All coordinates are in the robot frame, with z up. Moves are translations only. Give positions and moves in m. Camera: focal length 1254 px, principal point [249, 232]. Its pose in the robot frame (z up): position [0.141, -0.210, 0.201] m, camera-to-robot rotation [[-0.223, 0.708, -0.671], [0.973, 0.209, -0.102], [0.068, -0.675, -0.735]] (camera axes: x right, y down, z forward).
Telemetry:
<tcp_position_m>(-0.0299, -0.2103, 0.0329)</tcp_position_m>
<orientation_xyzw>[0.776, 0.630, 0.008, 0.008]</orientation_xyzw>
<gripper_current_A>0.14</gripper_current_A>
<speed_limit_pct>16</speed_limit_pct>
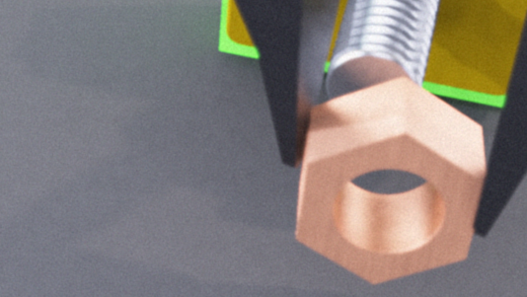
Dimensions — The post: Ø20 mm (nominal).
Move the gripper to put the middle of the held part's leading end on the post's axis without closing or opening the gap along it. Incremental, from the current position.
(0.0000, -0.0061, -0.0006)
